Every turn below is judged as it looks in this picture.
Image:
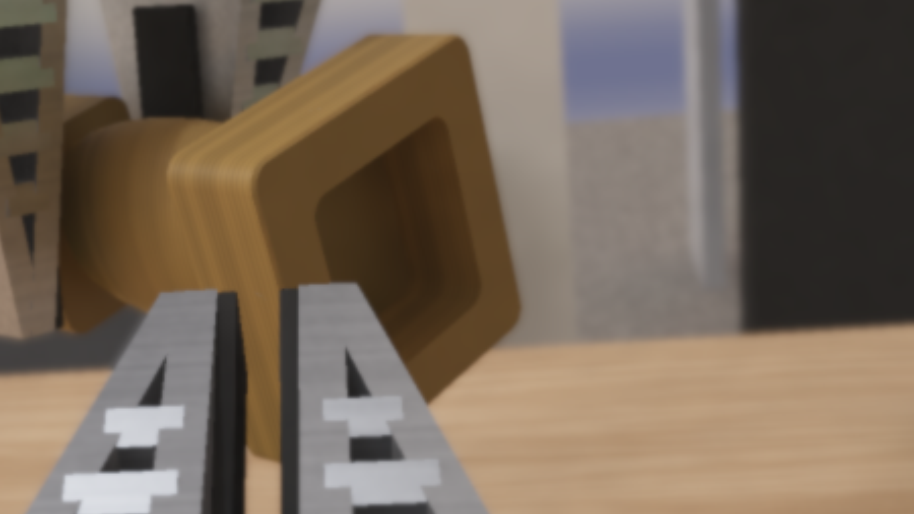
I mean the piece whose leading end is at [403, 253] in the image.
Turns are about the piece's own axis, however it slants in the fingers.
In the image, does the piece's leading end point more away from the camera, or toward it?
toward
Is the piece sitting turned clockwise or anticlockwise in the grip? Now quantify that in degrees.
17° anticlockwise
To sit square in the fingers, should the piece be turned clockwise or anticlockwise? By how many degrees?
17° clockwise
